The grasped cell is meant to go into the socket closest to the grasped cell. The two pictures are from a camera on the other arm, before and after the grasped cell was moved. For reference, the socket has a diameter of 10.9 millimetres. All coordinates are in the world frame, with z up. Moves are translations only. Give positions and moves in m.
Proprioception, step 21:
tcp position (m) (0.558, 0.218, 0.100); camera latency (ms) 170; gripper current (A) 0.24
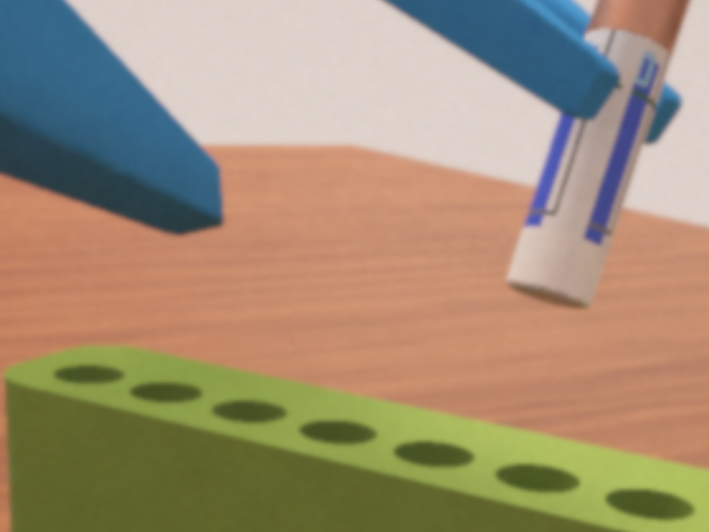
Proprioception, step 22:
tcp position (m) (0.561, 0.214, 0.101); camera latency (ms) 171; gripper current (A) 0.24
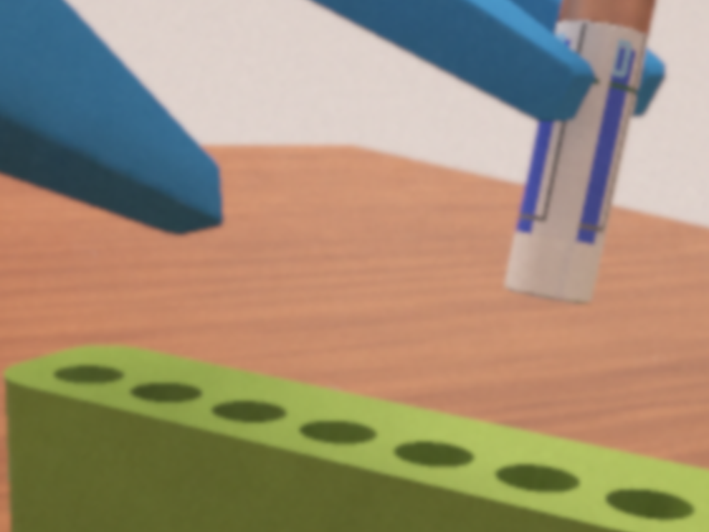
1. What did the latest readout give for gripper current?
0.24 A
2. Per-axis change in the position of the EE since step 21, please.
(0.003, -0.004, 0.001)
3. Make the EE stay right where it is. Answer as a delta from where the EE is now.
(0.000, 0.000, 0.000)
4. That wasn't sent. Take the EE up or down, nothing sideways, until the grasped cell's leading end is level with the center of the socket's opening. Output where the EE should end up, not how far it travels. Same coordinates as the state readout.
(0.561, 0.214, 0.078)
